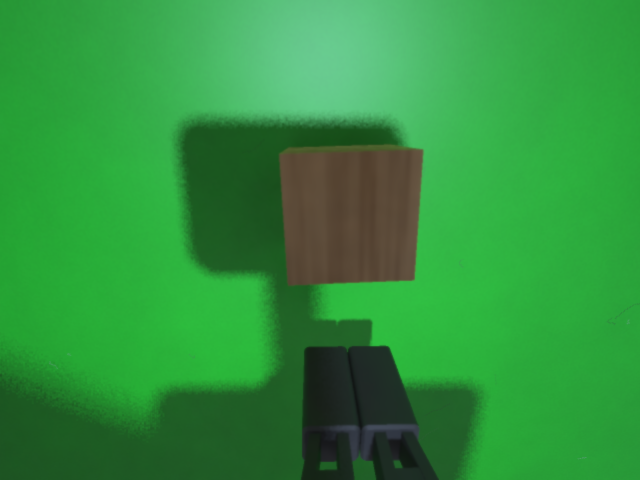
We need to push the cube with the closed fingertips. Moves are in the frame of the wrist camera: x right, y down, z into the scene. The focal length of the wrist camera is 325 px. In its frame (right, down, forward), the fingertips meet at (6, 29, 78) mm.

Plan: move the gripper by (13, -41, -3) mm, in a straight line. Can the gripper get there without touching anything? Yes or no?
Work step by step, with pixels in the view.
Path of the gripper's tip: (346, 359) to (402, 186)
Height above the table: 19 mm to 9 mm
After 21 mm, a finger hits the cube at (339, 283).
Answer: No
